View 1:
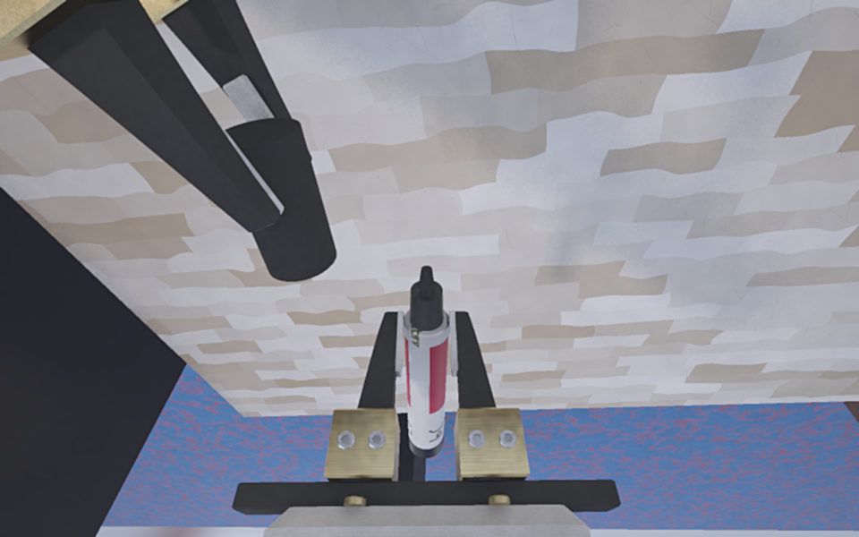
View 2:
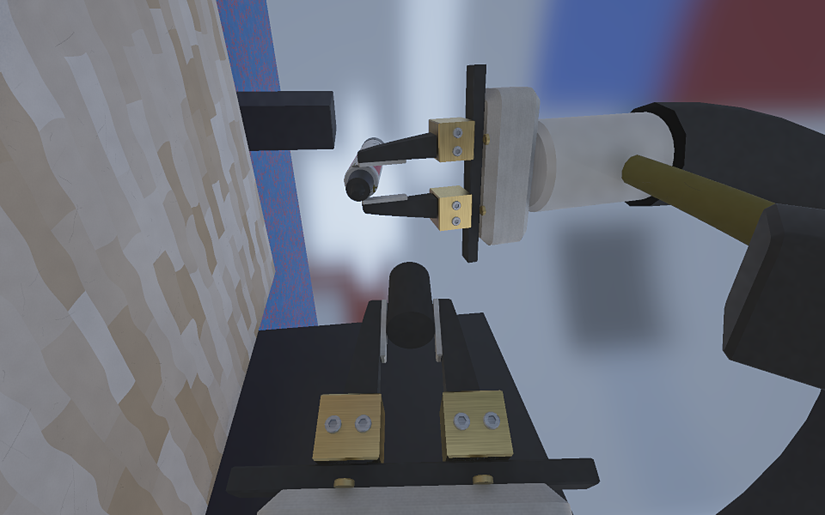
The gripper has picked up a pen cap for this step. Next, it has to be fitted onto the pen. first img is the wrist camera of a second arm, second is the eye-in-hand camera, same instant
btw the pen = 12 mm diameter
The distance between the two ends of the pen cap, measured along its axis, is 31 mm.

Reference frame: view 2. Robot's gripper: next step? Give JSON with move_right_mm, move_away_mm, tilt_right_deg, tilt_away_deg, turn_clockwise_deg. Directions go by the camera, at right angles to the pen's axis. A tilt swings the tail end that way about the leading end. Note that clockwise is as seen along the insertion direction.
{"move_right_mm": -26.6, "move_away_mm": -25.0, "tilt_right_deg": -1, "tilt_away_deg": -5, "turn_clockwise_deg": 0}

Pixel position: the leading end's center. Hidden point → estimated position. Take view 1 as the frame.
(303, 260)

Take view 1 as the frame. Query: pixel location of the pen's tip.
(426, 268)

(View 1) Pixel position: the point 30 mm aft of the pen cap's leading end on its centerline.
(259, 137)

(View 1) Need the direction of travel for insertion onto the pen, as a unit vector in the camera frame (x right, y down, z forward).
[-0.01, 0.78, 0.62]

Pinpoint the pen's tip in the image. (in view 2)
(355, 195)

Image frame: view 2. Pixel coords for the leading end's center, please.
(409, 278)

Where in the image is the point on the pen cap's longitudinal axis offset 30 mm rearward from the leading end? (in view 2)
(410, 328)

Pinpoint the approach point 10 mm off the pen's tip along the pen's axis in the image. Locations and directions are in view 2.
(352, 202)

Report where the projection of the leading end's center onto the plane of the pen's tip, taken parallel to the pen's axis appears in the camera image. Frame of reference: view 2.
(408, 257)

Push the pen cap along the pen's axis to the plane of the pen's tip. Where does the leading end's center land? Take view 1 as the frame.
(317, 317)

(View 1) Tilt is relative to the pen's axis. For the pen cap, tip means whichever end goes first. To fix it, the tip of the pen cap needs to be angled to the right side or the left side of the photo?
It needs to be angled to the left side.

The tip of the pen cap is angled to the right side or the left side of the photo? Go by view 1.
It is angled to the right side.
